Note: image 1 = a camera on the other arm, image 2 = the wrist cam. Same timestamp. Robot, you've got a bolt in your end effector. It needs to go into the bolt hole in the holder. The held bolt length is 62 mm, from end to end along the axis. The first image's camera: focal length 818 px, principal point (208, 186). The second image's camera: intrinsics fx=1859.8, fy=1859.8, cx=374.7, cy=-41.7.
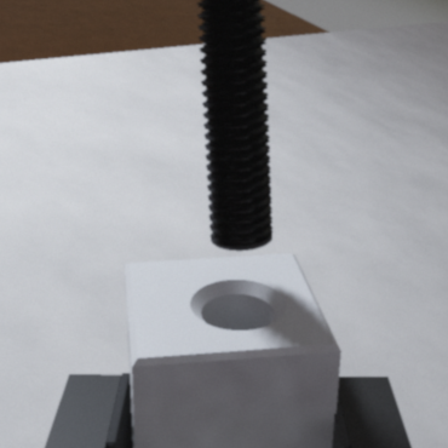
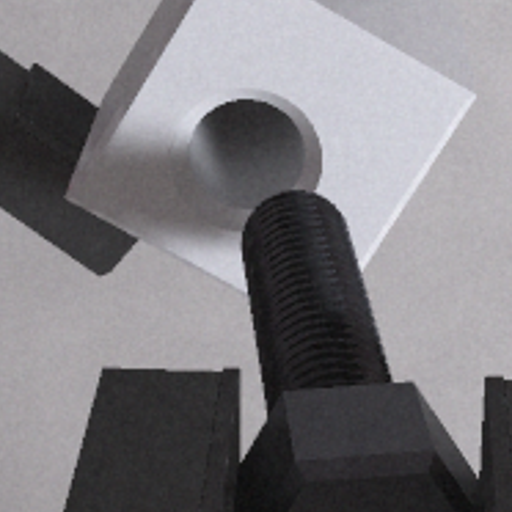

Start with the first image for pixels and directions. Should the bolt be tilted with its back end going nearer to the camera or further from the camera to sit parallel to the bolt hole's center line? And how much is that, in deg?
nearer, 6 degrees
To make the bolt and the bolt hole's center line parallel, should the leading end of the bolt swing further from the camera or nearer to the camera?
further
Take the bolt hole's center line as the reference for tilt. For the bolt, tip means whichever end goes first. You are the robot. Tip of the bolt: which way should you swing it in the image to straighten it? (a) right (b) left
b
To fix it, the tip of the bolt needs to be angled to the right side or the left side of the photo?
It needs to be angled to the left side.
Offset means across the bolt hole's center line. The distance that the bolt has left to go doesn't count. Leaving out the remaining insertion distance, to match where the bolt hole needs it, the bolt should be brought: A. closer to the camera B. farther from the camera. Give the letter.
A
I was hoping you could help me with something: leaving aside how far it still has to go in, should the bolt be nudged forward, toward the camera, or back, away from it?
forward
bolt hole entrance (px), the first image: (238, 303)
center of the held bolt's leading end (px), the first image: (241, 239)
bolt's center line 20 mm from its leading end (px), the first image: (236, 135)
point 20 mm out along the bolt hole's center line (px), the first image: (240, 203)
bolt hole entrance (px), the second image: (245, 160)
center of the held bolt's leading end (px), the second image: (294, 237)
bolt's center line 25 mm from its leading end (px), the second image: (318, 345)
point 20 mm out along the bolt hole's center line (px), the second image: (235, 231)
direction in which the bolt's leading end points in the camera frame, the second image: [-0.13, -0.27, 0.95]
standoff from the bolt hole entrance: 9 mm
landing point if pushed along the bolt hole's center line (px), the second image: (296, 206)
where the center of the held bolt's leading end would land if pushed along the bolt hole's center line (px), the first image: (240, 281)
